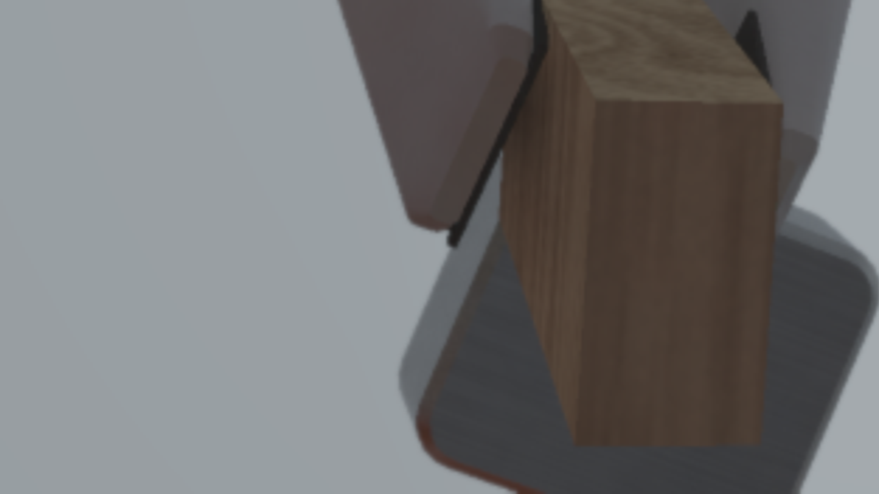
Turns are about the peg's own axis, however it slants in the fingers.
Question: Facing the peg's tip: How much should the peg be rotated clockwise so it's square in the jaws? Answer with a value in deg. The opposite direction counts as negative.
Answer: 18.9
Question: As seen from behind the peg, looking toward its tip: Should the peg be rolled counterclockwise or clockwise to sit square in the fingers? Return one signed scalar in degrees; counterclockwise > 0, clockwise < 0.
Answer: 18.9
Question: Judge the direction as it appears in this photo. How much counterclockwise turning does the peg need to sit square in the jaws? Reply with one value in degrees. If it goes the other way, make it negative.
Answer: -18.9
